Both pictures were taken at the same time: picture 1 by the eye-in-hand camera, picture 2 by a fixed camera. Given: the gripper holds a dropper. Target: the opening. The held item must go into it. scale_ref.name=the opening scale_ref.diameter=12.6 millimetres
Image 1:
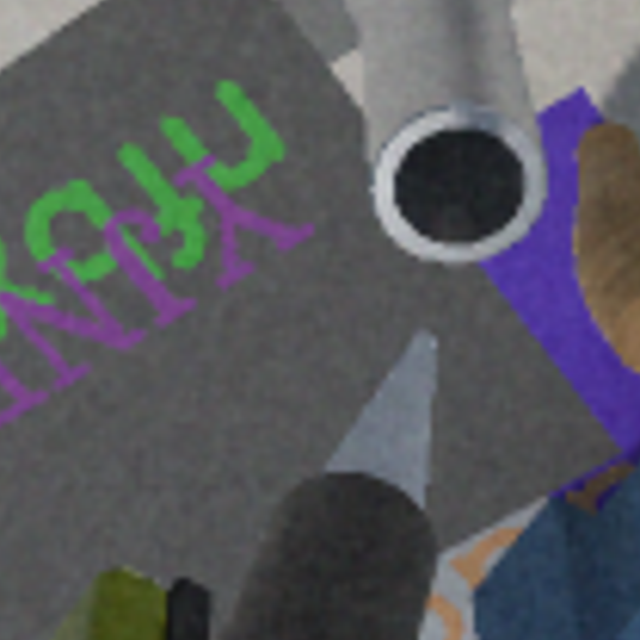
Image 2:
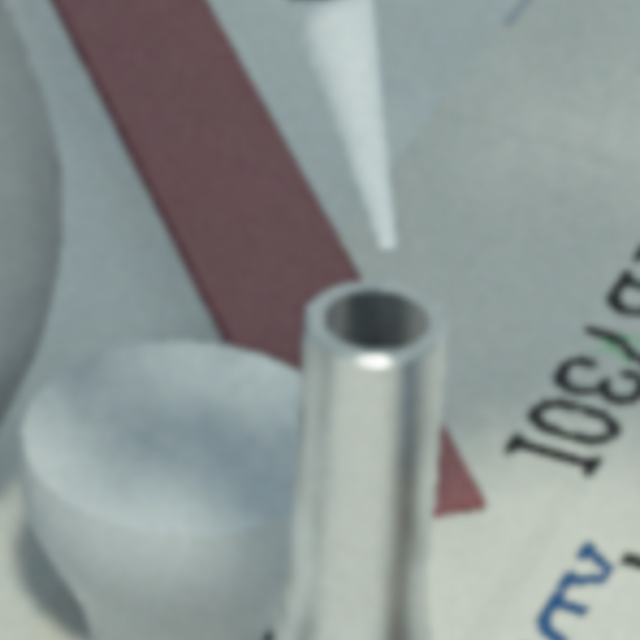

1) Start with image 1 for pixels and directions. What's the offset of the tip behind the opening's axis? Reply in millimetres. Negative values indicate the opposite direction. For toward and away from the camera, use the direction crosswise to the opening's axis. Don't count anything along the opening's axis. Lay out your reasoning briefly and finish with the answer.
Image 1: tip at (424, 341), opening at (459, 187)
Image 2: tip at (387, 244), opening at (376, 320)
Let g be the gap along the axis, d the offset away from image 1's camera, and s the offset to the right in image 1
s ≈ -4.8 mm
In image 1 it looks 12.8 mm out along the axis: 0.48 g + 0.88 d + 0.02 s = 12.8
In image 2 it looks 8.7 mm out along the axis: 0.82 g - 0.42 d + 0.39 s = 8.7
Solving: g = 15.9 mm, d = 6.0 mm
Answer: 6.0
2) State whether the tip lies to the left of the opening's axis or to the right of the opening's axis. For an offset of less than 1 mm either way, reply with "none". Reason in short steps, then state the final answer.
Tip at (424, 341), opening at (459, 187)
Gap along the axis ≈ 15.9 mm
Pushed straight in, it lands at (415, 249)
Its miss has a component of 51.0 px to the left
Scale that way ≈ 10.59 px/mm
Offset = 51.0 / 10.59 = 4.8 mm
Answer: Left
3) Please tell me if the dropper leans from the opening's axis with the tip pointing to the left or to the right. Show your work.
Tip at (424, 341)
30 mm back along its center line: (367, 505)
If it were straight, that would be at (446, 559)
The difference has a component of 70.6 px to the left
At about 13.45 px/mm, that's 70.6 / 13.45 = 5.2 mm
Its tail end leans asin(5.2 / 30) = 10° that way, so its tip points to the right
Answer: Right
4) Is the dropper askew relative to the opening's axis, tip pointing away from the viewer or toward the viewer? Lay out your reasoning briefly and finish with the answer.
Tip at (424, 341)
30 mm back along its center line: (367, 505)
If it were straight, that would be at (446, 559)
The difference has a component of 55.1 px toward the viewer
At about 10.53 px/mm, that's 55.1 / 10.53 = 5.2 mm
Its tail end leans asin(5.2 / 30) = 10° that way, so its tip points away from the viewer
Answer: Away
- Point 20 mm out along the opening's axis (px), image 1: (476, 300)
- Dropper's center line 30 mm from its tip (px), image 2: (336, 18)
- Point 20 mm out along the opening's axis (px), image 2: (386, 176)
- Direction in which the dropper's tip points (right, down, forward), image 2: [0.16, 0.82, 0.55]
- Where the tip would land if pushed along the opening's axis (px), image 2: (378, 358)
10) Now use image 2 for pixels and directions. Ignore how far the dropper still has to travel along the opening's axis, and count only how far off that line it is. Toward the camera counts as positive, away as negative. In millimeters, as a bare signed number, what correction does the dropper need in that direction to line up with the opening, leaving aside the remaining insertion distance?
-7.7
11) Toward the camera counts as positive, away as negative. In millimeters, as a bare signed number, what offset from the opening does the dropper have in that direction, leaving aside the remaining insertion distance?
7.7
